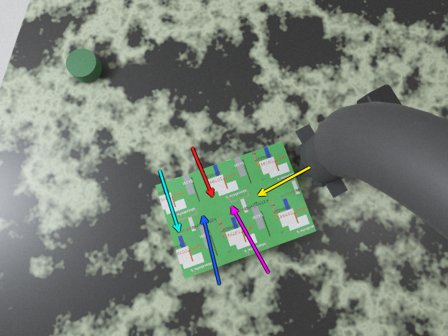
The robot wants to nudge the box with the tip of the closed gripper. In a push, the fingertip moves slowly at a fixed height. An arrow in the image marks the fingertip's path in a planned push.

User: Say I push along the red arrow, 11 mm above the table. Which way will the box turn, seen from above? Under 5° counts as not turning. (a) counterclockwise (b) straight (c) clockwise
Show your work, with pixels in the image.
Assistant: The push goes from (192, 148) to (212, 195).
In the image, it goes mostly down.
The center of mass is at (234, 208).
The push's line passes left of the center of mass.
Pushing down, left of the center of mass, turns it counterclockwise.
Answer: a
